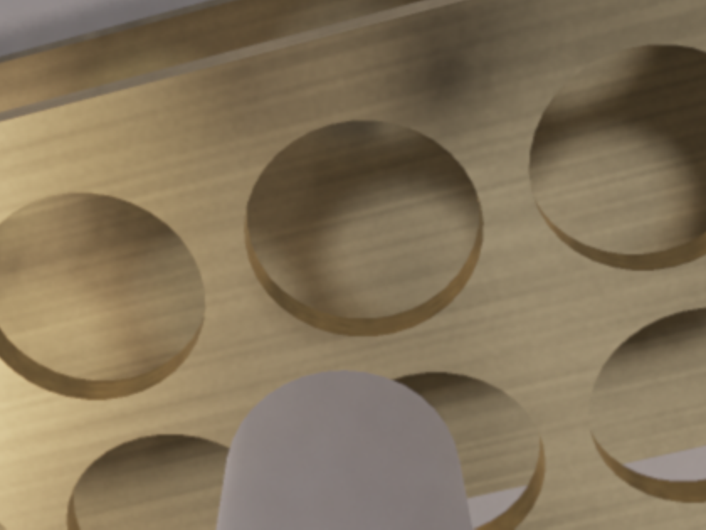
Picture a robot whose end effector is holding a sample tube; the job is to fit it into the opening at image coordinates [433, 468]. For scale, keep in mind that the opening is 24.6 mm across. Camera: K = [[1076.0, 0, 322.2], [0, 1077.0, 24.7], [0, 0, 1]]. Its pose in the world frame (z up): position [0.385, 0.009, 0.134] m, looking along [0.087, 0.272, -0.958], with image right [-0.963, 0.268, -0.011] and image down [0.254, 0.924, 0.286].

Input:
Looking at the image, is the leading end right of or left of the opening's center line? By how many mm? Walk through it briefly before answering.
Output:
Leading end at [342, 470], opening at [433, 468]
Gap along the axis ≈ 17.8 mm
Pushed straight in, it lands at [341, 356]
Its miss has a component of 83.2 px left
Scale that way ≈ 9.26 px/mm
Offset = 83.2 / 9.26 = 9.0 mm
=> Left, 9.0 mm
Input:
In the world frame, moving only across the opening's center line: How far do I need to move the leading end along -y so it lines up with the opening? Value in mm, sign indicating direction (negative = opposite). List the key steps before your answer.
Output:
Move right ≈ 9.0 mm, along [-0.98, 0.19, 0.00]
Move farther from the camera ≈ 14.9 mm, along [0.19, 0.98, 0.00]
y: 9.0 × 0.19 + 14.9 × 0.98 = 16.3 mm
=> -16.3
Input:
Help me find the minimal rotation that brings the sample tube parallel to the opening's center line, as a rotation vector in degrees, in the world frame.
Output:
[-5, 2, 0]
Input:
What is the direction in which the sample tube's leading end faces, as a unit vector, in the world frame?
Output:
[0.03, 0.08, -1.00]
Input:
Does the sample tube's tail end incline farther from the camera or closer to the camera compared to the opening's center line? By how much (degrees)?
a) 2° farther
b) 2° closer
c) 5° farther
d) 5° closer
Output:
d
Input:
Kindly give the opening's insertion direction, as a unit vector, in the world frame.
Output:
[0.00, 0.00, -1.00]
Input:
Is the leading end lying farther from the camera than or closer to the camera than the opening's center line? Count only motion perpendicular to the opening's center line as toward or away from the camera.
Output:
Closer
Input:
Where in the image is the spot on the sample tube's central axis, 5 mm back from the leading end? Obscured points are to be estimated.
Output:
[343, 506]
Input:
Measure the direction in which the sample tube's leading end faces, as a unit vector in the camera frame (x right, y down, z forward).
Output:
[0.01, -0.21, 0.98]
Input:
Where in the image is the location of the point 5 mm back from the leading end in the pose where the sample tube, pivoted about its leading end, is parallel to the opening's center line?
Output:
[343, 510]
